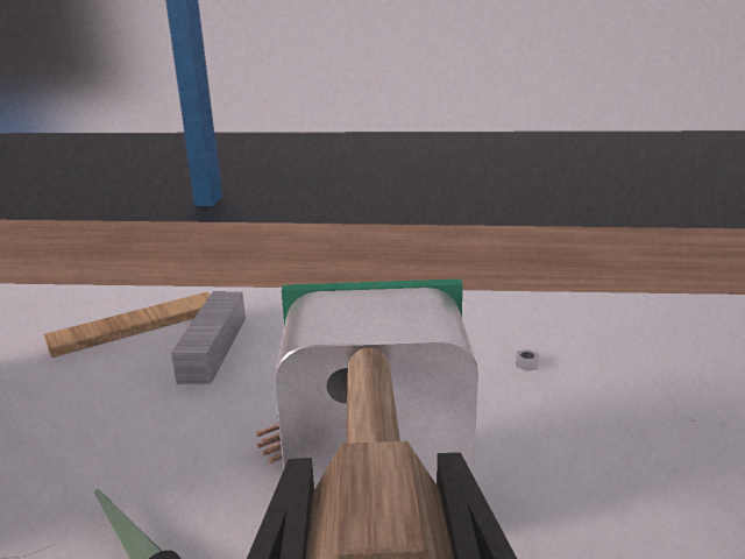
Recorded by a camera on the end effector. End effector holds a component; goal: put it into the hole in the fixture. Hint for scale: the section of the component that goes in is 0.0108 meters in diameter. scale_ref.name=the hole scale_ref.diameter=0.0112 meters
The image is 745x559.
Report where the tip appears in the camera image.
x=368, y=367
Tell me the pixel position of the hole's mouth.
x=347, y=386
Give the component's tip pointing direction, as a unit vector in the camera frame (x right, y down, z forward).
[-0.03, -0.25, 0.97]
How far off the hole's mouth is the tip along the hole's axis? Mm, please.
3 mm
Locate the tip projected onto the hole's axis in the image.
x=347, y=392
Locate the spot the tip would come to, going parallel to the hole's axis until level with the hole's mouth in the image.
x=368, y=362
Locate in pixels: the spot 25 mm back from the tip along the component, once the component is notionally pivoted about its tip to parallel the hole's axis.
x=371, y=428
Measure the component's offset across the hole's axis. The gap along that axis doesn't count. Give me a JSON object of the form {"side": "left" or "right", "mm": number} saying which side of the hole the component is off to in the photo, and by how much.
{"side": "right", "mm": 6}
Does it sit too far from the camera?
No.
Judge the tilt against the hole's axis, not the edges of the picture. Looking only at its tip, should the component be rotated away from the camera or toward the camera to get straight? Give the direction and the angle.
Toward the camera, 9°
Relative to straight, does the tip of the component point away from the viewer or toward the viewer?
away
